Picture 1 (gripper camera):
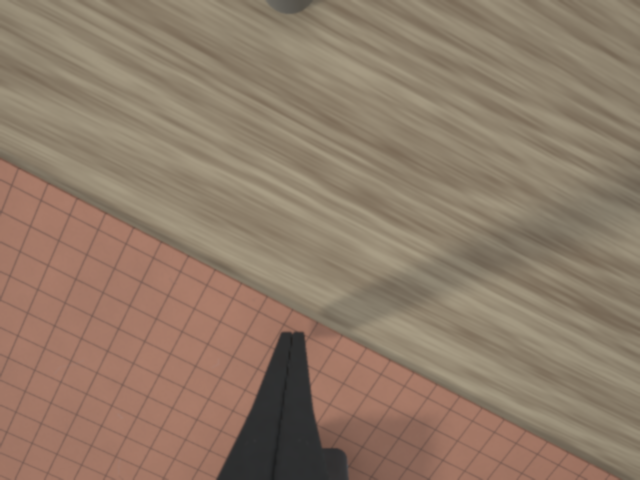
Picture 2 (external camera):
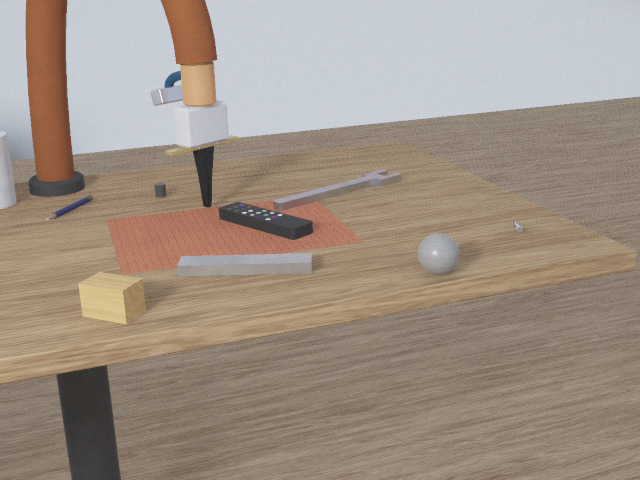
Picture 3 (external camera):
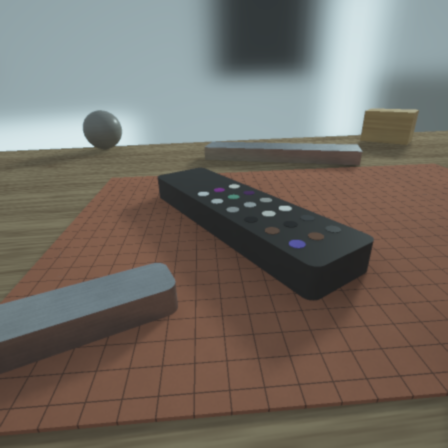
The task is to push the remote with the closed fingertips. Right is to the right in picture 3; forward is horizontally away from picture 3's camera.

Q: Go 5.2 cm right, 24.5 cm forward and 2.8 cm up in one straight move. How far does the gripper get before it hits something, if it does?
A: All the way
